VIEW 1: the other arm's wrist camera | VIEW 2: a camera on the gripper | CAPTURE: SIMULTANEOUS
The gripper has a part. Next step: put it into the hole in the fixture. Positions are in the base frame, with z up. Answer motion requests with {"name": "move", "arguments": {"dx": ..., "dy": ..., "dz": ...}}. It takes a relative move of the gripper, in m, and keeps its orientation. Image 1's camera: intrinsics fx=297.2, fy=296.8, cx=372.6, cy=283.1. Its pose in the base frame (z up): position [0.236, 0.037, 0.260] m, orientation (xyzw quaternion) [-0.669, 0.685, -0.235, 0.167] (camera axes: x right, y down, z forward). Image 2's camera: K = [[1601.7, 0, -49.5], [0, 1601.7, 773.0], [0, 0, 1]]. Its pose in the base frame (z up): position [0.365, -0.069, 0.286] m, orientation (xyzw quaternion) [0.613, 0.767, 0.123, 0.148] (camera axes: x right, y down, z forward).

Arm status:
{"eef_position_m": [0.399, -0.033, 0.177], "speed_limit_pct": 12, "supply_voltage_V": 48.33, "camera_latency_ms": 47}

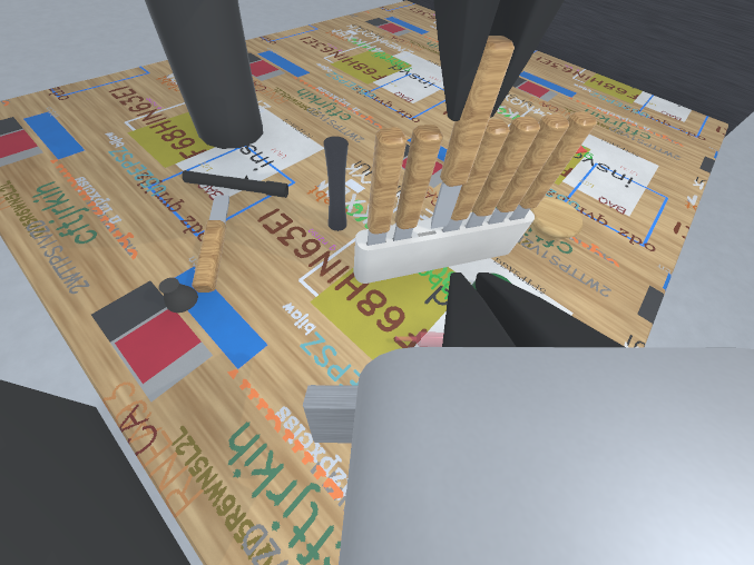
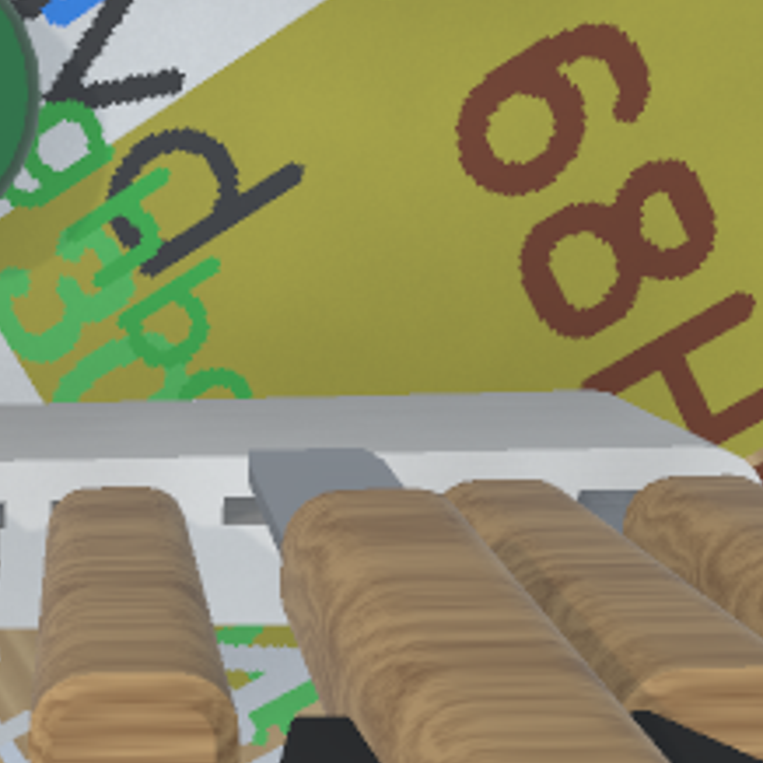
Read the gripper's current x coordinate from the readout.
0.399

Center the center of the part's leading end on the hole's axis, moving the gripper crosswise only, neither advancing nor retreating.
{"name": "move", "arguments": {"dx": 0.010, "dy": 0.003, "dz": 0.000}}

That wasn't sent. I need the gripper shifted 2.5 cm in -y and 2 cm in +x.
{"name": "move", "arguments": {"dx": 0.020, "dy": -0.025, "dz": 0.000}}
